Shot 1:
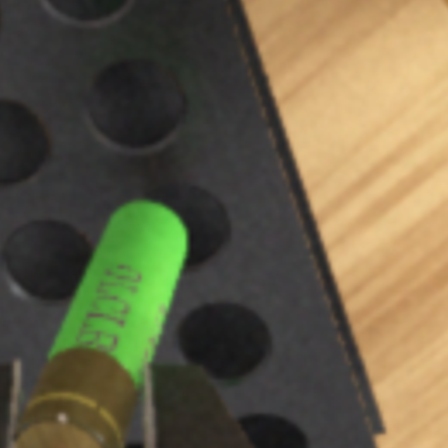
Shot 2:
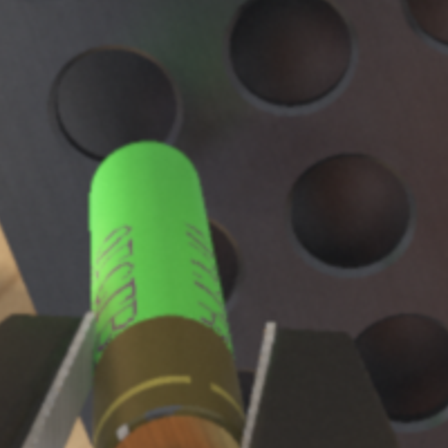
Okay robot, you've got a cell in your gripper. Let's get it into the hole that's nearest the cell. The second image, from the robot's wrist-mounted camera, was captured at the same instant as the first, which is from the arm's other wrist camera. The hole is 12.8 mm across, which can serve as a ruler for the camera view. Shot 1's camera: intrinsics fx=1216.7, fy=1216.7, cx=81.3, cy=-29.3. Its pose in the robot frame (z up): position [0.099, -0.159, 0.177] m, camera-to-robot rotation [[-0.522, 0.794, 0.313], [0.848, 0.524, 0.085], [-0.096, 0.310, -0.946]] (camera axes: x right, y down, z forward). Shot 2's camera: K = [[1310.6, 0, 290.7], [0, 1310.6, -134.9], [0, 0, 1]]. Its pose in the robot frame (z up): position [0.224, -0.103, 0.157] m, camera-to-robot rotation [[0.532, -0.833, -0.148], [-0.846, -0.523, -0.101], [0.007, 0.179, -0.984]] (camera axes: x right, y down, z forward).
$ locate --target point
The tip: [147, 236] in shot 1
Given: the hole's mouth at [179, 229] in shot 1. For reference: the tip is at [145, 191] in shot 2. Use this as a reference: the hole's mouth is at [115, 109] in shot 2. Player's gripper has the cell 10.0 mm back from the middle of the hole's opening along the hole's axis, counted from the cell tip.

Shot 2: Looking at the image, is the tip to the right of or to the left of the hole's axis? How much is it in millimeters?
5.2 mm right

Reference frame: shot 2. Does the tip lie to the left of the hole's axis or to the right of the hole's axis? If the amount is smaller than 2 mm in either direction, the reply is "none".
right

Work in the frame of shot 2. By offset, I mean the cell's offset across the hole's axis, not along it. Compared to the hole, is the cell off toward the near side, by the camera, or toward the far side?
Toward the far side, 3.2 mm.

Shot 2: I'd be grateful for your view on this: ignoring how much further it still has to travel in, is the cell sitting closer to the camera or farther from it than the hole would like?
farther
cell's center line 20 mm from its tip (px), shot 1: [114, 323]
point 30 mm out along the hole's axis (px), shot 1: [174, 362]
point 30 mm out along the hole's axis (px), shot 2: [69, 243]
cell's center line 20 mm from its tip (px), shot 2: [156, 295]
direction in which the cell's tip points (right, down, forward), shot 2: [-0.15, -0.19, 0.97]
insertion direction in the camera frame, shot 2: [-0.01, -0.18, 0.98]
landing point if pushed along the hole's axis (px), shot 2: [155, 151]
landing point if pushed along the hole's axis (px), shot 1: [150, 199]

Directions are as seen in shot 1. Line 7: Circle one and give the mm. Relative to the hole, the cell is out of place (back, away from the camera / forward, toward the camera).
Forward, toward the camera, 4.4 mm

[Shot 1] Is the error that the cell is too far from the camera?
No
